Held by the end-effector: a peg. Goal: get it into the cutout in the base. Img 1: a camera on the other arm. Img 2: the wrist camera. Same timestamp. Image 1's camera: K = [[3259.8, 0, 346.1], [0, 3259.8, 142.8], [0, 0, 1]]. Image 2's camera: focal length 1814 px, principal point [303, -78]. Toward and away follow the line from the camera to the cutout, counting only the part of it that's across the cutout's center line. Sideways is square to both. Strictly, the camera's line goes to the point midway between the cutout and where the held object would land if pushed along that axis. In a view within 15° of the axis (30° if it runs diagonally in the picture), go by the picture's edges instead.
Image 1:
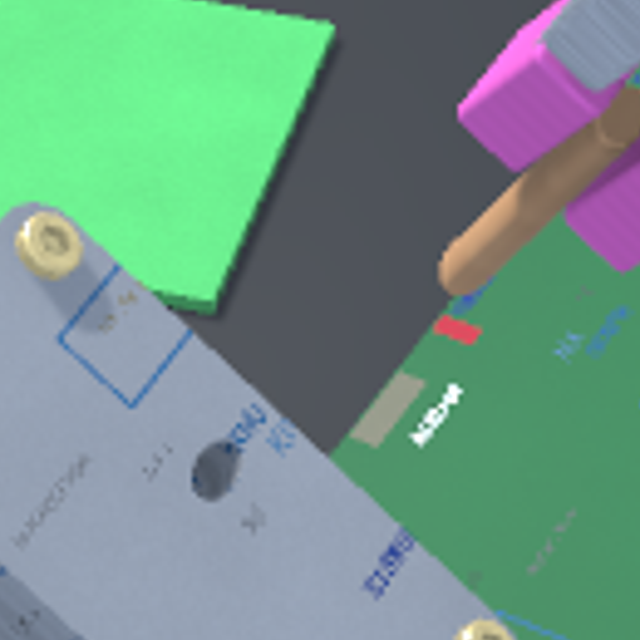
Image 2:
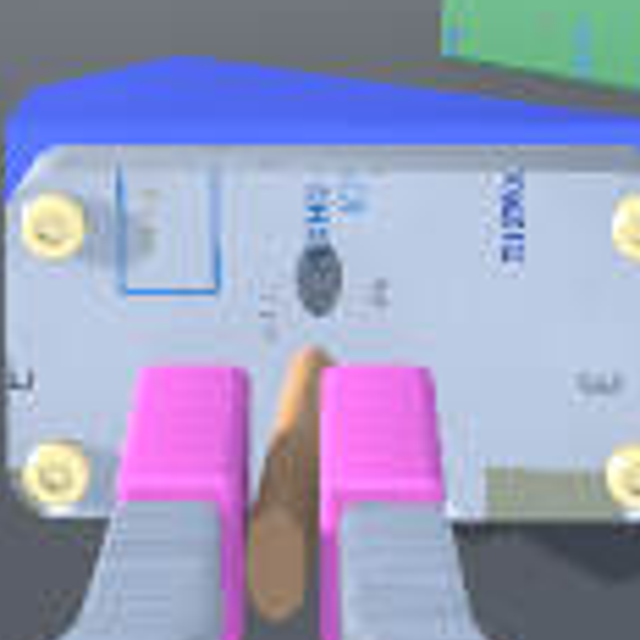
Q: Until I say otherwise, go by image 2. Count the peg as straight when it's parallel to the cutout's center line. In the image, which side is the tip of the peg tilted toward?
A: Right
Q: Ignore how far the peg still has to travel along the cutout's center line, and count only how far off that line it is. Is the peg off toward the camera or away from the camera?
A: toward the camera
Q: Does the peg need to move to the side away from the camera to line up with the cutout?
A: Yes
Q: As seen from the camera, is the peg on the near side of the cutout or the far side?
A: near
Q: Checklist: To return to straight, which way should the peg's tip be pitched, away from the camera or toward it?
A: The tip should be pitched 2.8° away from the camera.
